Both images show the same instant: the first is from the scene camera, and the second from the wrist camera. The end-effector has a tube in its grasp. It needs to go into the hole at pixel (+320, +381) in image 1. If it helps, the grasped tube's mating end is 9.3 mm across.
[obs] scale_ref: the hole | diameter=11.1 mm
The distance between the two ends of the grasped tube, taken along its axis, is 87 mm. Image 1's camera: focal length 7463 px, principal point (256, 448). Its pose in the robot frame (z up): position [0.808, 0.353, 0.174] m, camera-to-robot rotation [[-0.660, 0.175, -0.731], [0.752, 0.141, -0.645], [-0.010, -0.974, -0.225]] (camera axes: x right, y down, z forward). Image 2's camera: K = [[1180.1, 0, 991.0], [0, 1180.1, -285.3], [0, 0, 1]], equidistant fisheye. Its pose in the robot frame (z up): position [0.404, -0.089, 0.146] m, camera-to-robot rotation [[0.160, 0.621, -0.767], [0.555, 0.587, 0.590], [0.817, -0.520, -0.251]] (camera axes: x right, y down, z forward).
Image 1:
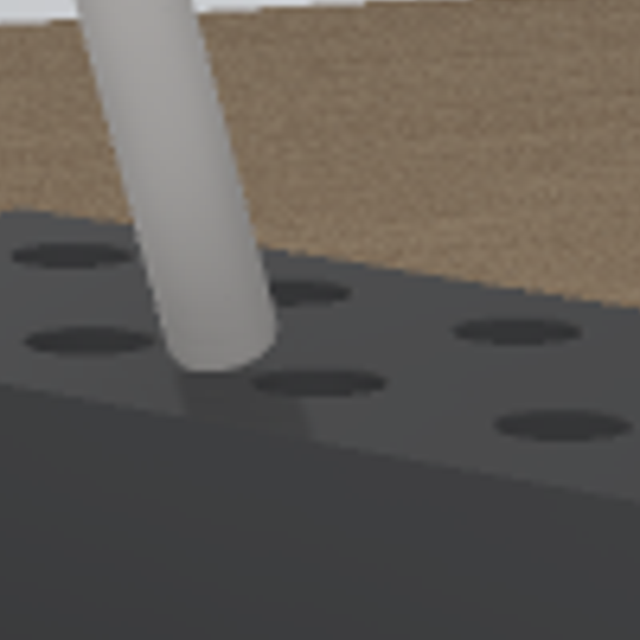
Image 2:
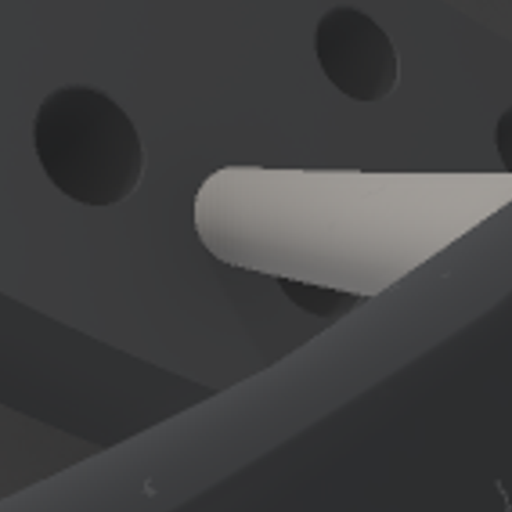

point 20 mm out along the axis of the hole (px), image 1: (319, 142)
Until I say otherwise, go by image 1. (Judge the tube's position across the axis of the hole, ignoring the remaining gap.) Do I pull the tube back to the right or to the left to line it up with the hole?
right
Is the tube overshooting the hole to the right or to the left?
left
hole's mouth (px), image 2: (319, 261)
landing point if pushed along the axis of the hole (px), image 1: (225, 365)
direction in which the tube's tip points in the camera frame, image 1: [0.23, 0.86, 0.45]
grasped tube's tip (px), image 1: (225, 346)
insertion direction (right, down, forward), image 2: [-0.82, 0.52, 0.25]
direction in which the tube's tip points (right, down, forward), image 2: [-0.82, 0.28, 0.49]
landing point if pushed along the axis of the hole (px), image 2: (229, 220)
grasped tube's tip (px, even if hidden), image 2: (236, 216)
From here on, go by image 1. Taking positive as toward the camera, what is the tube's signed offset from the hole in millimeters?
-7 mm
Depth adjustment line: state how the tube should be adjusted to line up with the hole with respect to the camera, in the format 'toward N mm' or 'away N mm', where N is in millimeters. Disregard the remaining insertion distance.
toward 7 mm
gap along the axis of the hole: 2 mm
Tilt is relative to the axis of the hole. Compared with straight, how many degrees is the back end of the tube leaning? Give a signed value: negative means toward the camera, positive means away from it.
-15°
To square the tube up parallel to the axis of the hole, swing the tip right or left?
left
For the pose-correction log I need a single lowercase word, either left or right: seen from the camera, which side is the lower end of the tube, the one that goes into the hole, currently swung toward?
right
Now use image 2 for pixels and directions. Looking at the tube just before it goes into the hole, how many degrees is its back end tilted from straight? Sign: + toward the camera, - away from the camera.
+15°
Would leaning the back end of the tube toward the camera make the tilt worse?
Yes
